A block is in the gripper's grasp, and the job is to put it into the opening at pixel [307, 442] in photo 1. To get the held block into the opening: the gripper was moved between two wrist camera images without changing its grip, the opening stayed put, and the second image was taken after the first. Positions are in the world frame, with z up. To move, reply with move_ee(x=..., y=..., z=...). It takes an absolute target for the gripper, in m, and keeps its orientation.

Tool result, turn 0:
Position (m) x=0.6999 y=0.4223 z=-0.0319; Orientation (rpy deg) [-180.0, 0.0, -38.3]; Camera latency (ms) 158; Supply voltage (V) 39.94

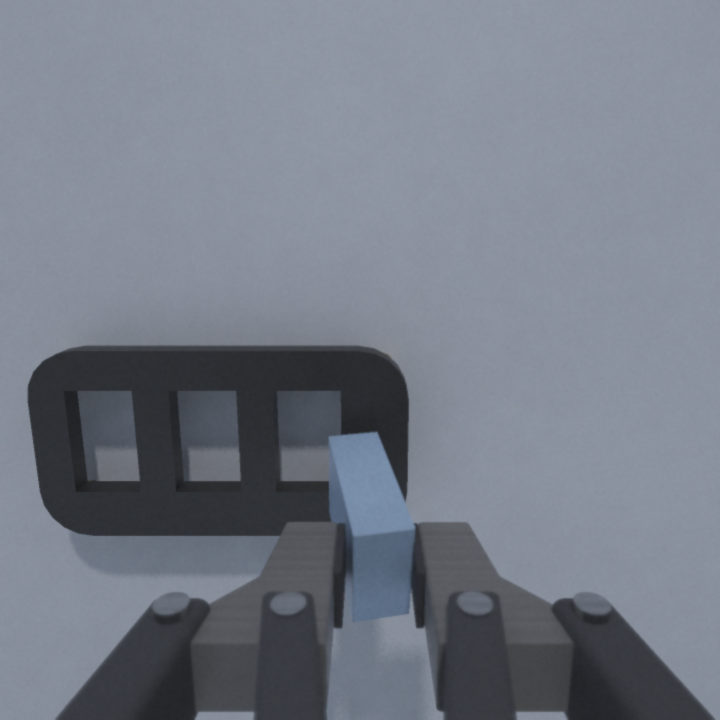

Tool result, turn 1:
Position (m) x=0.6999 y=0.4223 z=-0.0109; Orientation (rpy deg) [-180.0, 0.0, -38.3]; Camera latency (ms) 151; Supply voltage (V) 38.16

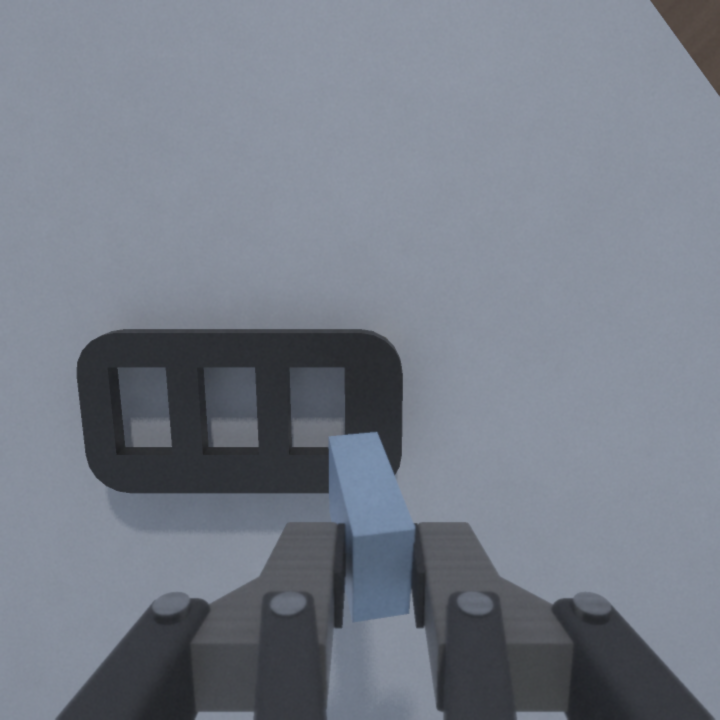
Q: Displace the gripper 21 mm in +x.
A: move_ee(x=0.7209, y=0.4223, z=-0.0109)
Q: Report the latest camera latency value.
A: 151 ms
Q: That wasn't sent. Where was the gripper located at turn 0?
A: x=0.6999 y=0.4223 z=-0.0319
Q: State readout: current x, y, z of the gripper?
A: x=0.6999 y=0.4223 z=-0.0109
